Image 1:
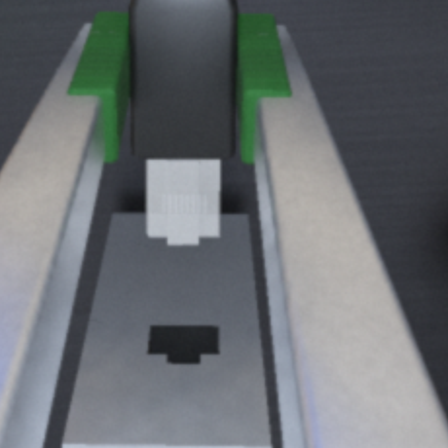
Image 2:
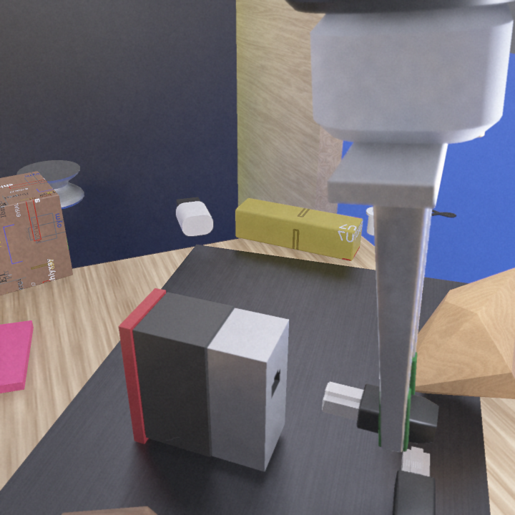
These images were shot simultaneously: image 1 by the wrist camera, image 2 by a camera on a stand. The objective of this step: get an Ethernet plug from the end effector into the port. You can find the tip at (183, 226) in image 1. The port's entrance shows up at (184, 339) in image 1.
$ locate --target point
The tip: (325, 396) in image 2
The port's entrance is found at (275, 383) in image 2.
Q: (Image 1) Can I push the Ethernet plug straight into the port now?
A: Yes. It's lined up and straight, so slide it straight in.
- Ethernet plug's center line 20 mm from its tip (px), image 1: (183, 115)
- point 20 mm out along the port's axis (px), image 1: (184, 238)
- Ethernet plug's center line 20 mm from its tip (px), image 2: (372, 408)
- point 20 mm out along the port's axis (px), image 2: (320, 394)
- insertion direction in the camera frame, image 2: [-0.94, -0.17, 0.30]
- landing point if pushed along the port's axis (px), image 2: (275, 383)
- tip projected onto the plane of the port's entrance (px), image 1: (183, 338)

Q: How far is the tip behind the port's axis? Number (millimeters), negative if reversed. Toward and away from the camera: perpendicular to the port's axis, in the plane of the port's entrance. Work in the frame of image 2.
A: 0.2
